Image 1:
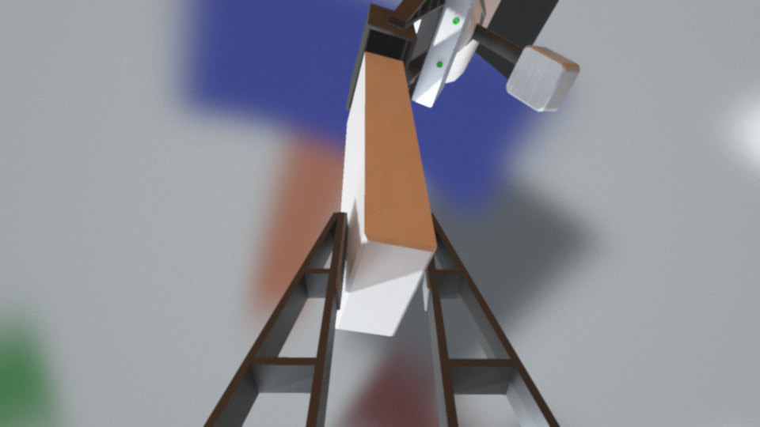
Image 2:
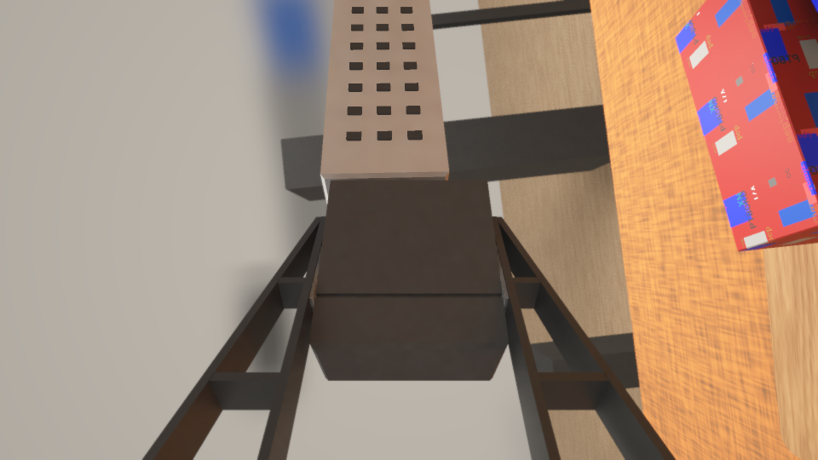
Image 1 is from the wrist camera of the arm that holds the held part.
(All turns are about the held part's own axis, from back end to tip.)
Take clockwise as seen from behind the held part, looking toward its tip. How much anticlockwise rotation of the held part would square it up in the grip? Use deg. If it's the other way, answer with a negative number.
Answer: 15
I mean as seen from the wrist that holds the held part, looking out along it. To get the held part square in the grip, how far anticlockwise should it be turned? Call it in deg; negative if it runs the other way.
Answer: 15
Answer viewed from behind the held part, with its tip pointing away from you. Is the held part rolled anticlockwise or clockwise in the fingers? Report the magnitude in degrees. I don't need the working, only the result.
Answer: 15° clockwise
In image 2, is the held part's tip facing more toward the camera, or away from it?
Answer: Toward
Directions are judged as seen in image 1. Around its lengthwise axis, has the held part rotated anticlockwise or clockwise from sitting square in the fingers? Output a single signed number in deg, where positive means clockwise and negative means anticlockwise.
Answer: 15
